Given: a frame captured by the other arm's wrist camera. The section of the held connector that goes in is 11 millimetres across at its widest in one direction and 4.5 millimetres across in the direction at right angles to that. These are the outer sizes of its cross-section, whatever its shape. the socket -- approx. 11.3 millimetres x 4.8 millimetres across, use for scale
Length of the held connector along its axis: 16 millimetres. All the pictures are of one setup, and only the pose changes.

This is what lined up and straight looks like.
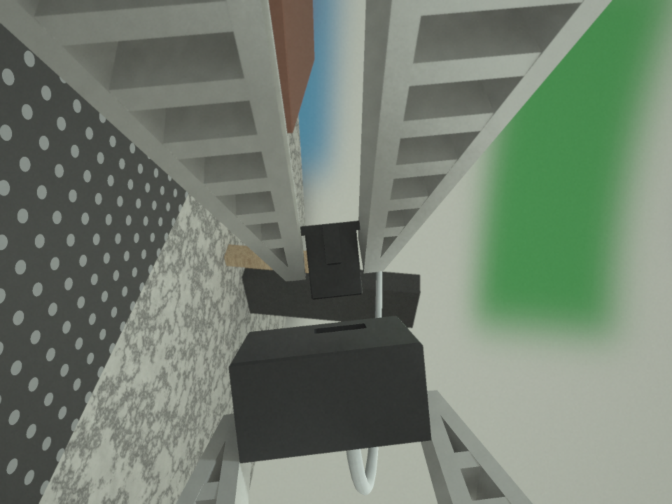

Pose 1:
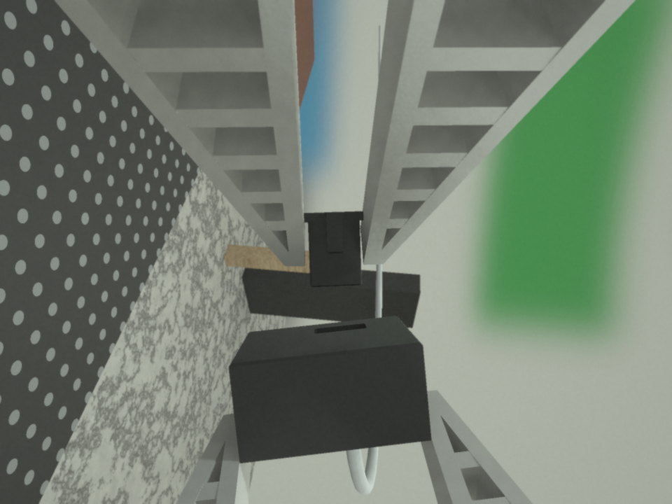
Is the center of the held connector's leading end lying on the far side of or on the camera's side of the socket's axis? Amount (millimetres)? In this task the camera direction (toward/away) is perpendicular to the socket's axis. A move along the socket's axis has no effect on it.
Camera's side, 0.1 mm

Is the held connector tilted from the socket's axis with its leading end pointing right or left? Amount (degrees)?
Left, 4 degrees

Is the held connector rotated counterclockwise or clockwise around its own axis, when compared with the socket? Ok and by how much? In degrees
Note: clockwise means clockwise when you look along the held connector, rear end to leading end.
0 degrees

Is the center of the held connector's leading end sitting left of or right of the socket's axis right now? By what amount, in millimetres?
0.0 mm

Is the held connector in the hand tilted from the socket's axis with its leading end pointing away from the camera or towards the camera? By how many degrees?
0 degrees

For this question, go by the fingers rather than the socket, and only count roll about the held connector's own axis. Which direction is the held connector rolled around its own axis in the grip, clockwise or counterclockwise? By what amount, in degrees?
0 degrees

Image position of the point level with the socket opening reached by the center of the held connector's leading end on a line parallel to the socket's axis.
(340, 328)

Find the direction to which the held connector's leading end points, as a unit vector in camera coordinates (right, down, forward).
[0.04, 1.00, 0.07]

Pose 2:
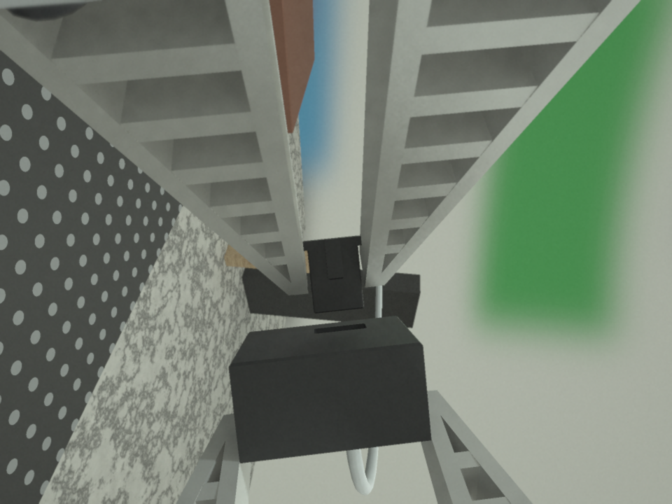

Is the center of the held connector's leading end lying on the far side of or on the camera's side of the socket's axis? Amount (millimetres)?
Far side, 1.6 mm

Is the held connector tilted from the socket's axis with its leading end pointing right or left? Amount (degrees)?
0 degrees

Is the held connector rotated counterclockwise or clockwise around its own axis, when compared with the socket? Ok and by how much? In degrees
0 degrees

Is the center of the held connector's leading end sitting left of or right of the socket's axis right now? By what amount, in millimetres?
Right, 0.1 mm

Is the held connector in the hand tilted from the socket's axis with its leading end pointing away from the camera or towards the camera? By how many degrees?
0 degrees

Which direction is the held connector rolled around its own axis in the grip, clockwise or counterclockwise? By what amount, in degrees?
0 degrees

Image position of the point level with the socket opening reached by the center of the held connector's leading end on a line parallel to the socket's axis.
(340, 326)

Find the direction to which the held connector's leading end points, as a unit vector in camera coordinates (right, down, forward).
[0.10, 0.99, 0.07]

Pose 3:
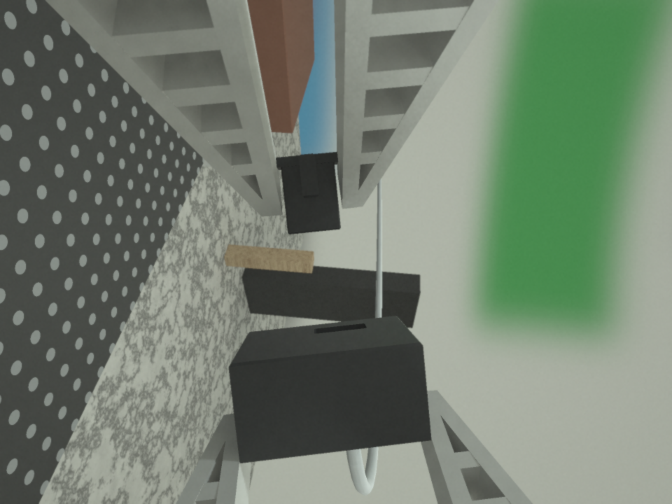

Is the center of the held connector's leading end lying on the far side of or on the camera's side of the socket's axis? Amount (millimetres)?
Camera's side, 2.5 mm

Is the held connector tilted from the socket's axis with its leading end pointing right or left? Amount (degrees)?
0 degrees

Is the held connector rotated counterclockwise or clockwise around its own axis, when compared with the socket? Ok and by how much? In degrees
0 degrees

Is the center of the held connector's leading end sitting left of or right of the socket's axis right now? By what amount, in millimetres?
Left, 3.3 mm

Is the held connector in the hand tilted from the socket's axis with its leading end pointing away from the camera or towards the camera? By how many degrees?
0 degrees

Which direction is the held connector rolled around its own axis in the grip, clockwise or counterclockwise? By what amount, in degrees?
0 degrees

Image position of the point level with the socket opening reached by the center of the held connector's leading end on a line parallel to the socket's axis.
(324, 332)

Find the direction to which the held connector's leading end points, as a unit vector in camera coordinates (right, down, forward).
[0.10, 0.99, 0.07]

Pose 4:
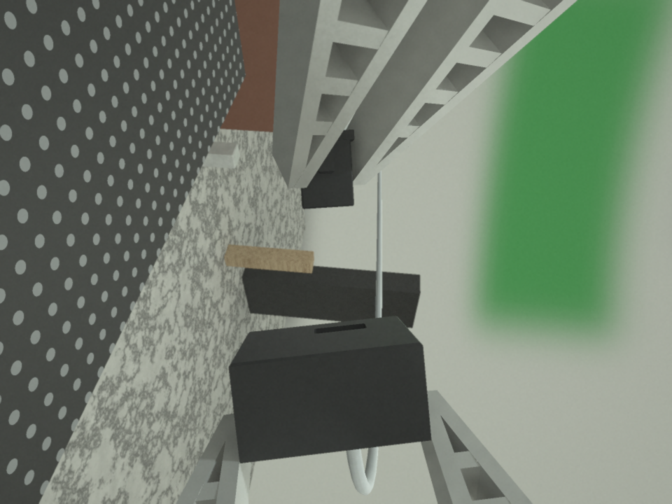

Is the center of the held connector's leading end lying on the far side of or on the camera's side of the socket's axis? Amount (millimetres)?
Camera's side, 0.1 mm

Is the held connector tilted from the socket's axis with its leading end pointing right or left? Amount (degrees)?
Left, 2 degrees

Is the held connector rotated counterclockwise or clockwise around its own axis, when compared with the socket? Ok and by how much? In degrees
Counterclockwise, 2 degrees

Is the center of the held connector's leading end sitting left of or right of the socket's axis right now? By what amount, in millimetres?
0.0 mm

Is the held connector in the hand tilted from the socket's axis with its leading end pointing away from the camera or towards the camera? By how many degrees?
Away, 2 degrees

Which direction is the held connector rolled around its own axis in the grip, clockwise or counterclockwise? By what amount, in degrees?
Clockwise, 31 degrees

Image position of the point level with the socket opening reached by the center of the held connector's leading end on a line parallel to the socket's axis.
(340, 328)

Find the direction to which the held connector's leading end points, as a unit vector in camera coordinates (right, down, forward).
[0.06, 0.99, 0.10]

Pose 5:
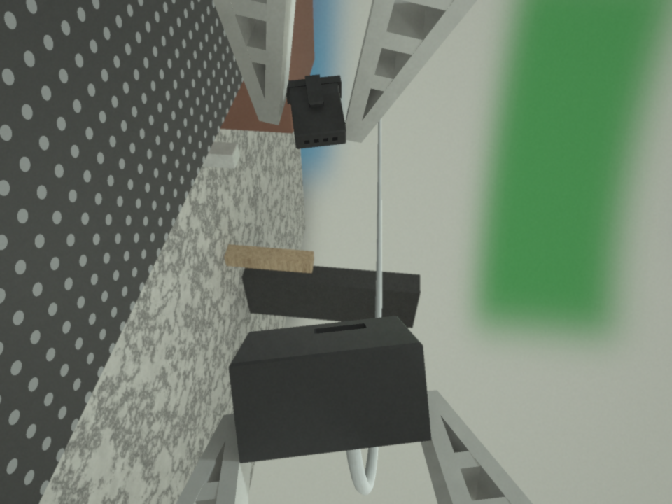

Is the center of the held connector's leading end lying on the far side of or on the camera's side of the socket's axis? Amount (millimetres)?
0.0 mm

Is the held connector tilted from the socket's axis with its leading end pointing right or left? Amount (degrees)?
Right, 2 degrees

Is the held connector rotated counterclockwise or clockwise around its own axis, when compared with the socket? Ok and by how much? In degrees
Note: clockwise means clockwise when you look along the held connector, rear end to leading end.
0 degrees

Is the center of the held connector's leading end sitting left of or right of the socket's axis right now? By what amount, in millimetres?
0.0 mm

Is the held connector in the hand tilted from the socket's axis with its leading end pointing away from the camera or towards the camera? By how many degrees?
Towards, 31 degrees

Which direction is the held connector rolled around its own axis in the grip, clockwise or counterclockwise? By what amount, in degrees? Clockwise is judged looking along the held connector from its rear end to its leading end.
Clockwise, 9 degrees

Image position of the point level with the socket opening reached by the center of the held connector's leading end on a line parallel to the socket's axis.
(340, 328)

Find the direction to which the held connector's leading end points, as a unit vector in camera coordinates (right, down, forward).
[0.13, 0.88, -0.45]

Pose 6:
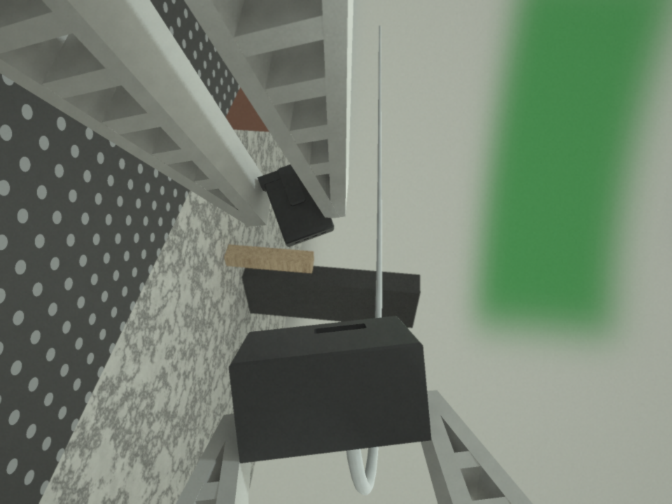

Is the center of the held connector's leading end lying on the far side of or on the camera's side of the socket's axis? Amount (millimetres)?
Camera's side, 0.3 mm

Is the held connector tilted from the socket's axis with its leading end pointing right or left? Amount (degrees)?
Right, 14 degrees

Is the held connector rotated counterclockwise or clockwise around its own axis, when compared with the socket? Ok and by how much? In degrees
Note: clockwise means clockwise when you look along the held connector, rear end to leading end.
Counterclockwise, 1 degree

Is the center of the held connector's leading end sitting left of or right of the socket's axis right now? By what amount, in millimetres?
Left, 4.3 mm

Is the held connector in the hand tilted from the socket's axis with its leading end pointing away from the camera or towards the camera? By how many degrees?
Towards, 13 degrees

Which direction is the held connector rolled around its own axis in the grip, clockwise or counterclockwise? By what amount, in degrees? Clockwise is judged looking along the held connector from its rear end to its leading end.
Counterclockwise, 20 degrees

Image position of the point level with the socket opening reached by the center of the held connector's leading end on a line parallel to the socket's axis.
(320, 330)

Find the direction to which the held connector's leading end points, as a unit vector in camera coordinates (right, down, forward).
[0.35, 0.93, -0.14]
